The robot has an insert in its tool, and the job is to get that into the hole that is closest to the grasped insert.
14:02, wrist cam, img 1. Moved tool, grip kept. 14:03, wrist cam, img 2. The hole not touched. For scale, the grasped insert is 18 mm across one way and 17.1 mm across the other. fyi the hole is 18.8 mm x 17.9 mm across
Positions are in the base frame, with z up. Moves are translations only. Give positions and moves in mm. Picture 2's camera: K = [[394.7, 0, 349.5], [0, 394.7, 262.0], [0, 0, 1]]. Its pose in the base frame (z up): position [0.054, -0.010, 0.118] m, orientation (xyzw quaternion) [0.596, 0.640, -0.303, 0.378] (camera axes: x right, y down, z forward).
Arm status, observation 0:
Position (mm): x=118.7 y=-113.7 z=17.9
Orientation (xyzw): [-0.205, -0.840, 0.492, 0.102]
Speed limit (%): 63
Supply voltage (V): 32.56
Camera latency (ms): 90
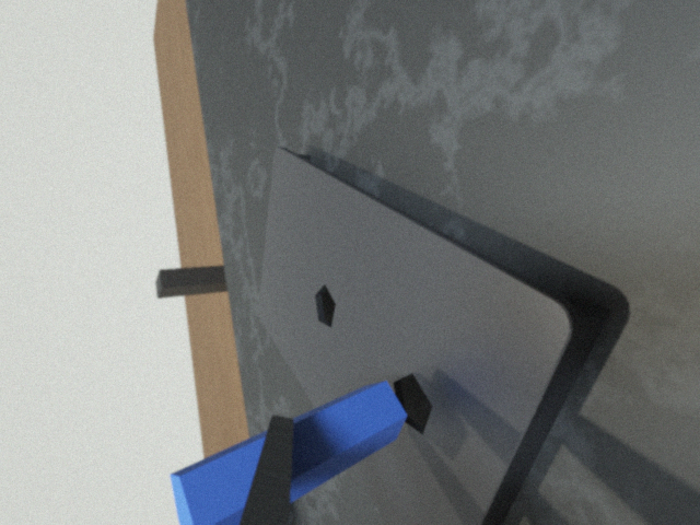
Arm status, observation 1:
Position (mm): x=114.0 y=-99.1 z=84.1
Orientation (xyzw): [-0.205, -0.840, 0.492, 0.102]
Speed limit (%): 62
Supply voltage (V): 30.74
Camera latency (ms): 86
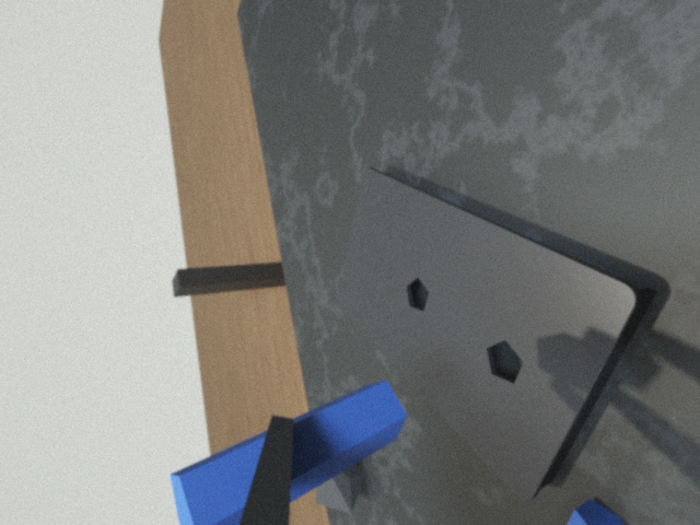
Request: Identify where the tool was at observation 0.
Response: x=118.7 y=-113.7 z=17.9

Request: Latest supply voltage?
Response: 30.74 V

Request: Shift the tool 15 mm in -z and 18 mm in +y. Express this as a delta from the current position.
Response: x=0.0 y=18.0 z=-15.0
